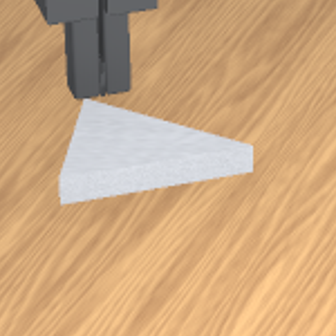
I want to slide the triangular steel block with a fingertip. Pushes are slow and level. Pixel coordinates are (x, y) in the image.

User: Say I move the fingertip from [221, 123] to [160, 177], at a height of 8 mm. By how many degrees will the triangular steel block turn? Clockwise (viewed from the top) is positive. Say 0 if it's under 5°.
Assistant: 60
